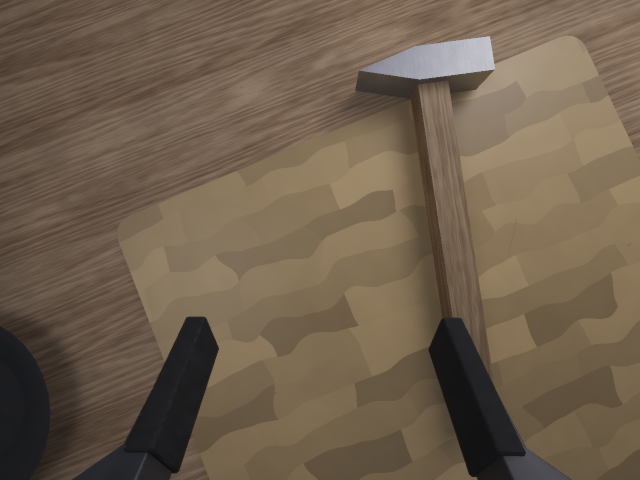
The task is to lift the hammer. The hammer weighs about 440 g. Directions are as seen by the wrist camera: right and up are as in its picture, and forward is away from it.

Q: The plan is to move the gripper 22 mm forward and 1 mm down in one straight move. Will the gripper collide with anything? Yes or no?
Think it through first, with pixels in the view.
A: Path of the gripper's tip: [323, 333] to [323, 319]
Height above the table: 113 mm to 91 mm
Nothing is in the way.
Answer: No
